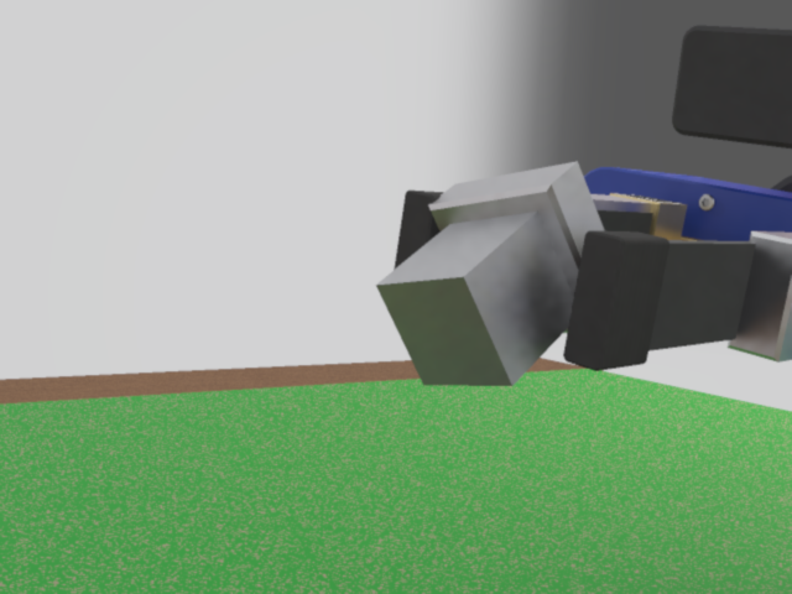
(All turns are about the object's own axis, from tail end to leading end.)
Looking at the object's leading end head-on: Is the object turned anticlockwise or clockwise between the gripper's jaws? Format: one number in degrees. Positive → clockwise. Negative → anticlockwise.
-16.2
